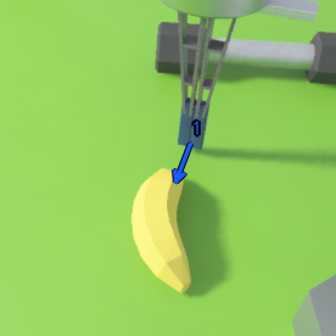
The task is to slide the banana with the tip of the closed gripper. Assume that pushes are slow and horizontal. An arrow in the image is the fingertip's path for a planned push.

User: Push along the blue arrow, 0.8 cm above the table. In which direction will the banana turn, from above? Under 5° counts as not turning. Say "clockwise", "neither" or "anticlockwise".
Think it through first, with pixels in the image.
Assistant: The push goes from (190, 144) to (176, 181).
In the image, it goes mostly down.
The center of mass is at (160, 219). Projected to the push's height, it's at (159, 224).
The push's line passes through the center of mass.
Pushing down, through the center of mass, slides it with almost no turn.
Answer: neither
